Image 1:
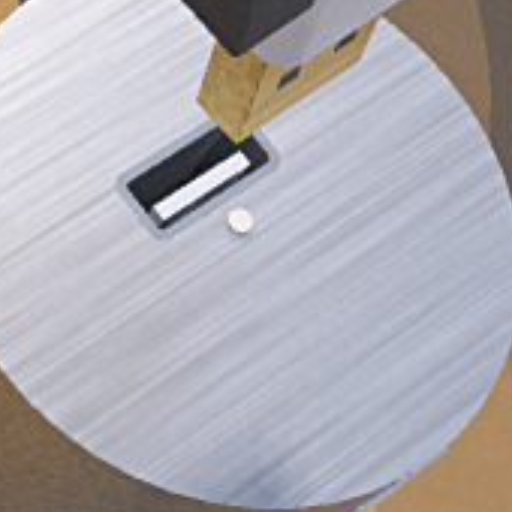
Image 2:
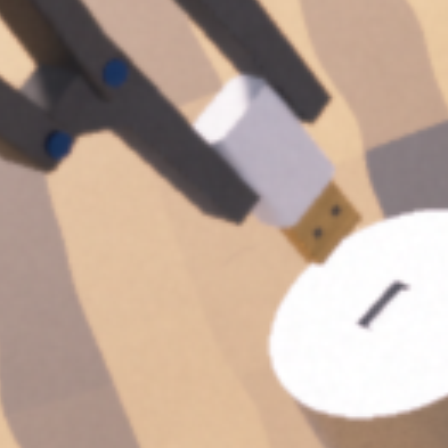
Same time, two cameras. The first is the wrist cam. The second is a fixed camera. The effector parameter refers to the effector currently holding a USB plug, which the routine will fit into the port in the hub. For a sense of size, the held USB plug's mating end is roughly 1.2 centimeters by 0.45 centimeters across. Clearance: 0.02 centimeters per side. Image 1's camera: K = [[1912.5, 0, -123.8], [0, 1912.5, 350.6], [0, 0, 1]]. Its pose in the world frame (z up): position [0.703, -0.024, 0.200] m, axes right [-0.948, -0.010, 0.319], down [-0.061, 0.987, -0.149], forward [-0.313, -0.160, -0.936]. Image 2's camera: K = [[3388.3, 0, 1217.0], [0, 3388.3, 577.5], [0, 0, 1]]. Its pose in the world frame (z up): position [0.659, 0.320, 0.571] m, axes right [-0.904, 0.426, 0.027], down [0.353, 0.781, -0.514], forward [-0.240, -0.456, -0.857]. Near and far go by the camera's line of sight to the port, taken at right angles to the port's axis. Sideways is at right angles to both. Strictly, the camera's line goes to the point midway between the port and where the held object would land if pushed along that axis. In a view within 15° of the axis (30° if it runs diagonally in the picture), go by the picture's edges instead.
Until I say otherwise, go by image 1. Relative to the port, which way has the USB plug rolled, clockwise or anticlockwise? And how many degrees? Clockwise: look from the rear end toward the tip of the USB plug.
0 deg
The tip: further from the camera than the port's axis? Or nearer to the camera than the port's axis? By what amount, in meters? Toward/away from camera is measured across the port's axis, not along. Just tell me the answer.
nearer, 0.0032 m
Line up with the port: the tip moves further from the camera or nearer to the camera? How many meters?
further, 0.0032 m
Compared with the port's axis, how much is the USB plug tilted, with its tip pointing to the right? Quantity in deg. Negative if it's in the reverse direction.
9
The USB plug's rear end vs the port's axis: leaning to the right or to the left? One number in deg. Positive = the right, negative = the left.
-9
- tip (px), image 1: (277, 81)
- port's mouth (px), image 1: (198, 172)
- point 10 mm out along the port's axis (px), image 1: (242, 114)
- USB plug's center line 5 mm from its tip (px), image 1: (293, 41)
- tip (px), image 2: (335, 241)
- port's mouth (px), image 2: (383, 305)
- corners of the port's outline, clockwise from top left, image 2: (394, 277), (414, 285), (371, 332), (352, 325)
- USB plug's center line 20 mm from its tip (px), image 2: (273, 164)
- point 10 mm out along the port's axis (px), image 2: (362, 267)
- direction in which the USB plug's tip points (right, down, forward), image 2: [0.35, 0.59, 0.73]
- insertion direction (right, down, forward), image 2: [0.19, 0.61, 0.77]
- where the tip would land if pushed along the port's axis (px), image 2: (379, 318)
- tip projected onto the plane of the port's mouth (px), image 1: (183, 203)
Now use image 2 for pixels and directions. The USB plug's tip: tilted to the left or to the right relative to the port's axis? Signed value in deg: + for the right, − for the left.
8
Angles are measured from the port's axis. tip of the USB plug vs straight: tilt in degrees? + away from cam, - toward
-5°
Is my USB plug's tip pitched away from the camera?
No.
